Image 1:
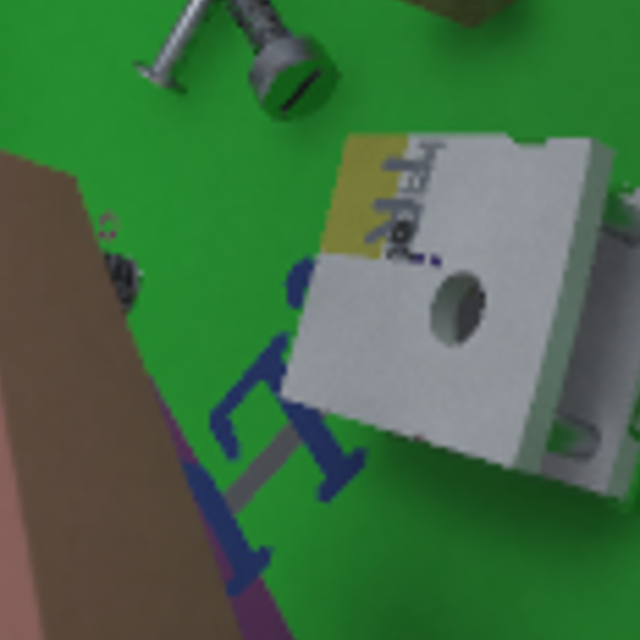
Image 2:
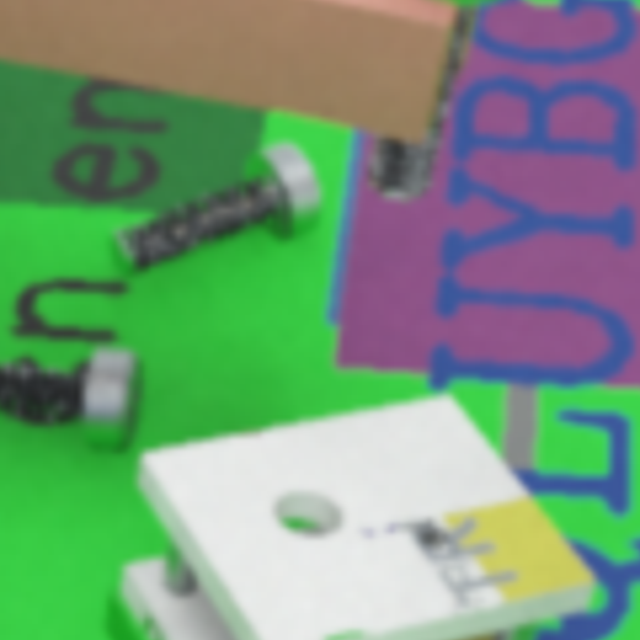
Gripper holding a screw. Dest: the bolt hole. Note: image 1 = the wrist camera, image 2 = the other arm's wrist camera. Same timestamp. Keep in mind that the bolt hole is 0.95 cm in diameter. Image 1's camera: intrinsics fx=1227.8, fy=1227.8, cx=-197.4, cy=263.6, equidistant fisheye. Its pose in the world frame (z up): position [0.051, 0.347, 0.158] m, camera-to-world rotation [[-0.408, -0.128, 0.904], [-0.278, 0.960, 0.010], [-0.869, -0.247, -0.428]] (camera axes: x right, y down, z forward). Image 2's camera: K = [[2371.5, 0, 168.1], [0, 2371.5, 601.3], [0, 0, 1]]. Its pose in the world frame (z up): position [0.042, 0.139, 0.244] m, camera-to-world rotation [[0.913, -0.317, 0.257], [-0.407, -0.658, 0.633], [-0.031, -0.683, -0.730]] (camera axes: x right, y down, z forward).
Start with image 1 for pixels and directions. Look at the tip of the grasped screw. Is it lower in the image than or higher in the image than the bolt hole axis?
lower
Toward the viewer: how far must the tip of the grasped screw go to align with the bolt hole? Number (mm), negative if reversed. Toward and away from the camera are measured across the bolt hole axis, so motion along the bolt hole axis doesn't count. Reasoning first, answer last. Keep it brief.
Image 1: tip at [122, 292], bolt hole at [456, 308]
Image 2: tip at [397, 181], bolt hole at [308, 513]
Let g be the gap along the axis, d the offset away from image 1's camera, and s the offset downward in image 1
s ≈ 10.9 mm
In image 1 it looks 35.4 mm out along the axis: 0.7 g + 0.71 d - 0.03 s = 35.4
In image 2 it looks 2.0 mm across the axis (right is positive): 0.87 d - 0.49 s = 2.0
Solving: g = 42.5 mm, d = 8.4 mm
Answer: +8.4
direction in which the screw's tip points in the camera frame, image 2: [-0.12, 0.73, 0.68]
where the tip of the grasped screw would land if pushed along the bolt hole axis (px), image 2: [337, 452]
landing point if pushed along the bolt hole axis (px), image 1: [386, 376]
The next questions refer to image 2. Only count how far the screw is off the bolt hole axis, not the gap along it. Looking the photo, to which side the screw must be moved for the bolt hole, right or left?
Left
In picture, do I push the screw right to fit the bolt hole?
No
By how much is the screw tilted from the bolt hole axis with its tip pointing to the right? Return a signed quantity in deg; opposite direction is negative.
0
